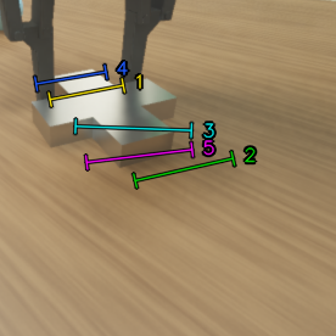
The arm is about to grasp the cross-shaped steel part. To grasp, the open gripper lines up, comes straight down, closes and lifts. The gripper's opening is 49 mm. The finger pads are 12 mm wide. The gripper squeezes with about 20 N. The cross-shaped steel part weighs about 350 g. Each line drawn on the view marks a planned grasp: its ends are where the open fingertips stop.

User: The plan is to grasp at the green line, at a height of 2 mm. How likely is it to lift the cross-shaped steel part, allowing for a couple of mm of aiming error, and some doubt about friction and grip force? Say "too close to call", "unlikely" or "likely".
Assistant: unlikely
